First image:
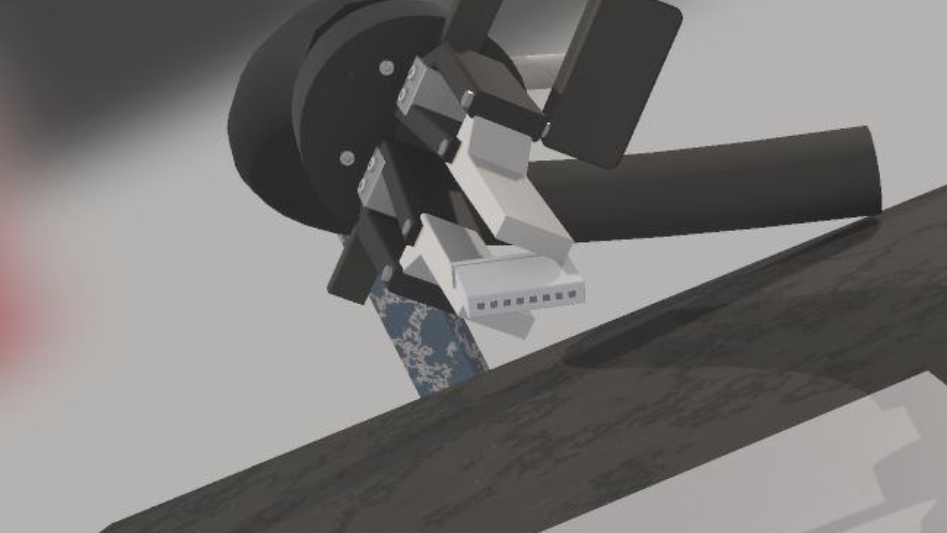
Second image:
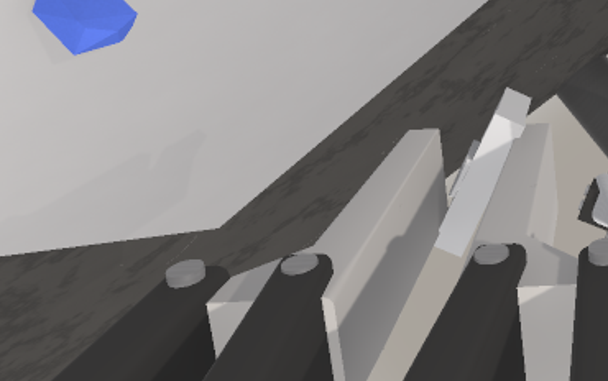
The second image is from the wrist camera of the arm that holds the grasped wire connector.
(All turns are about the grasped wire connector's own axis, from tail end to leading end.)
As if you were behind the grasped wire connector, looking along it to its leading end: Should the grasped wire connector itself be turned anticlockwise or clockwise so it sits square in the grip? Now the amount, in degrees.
anticlockwise, 29°
